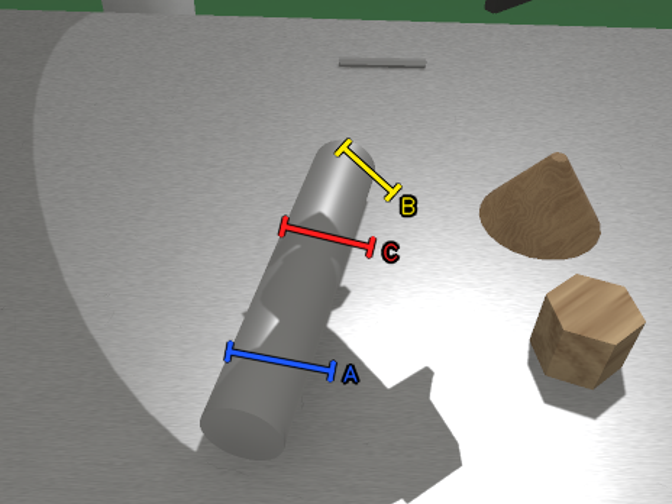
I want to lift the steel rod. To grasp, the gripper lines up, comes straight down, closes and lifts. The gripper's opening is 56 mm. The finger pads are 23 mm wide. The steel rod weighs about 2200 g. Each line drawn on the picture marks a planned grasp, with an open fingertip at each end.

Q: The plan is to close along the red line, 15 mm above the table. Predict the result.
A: It swings in the fingers, since they grip too far from its center of mass.
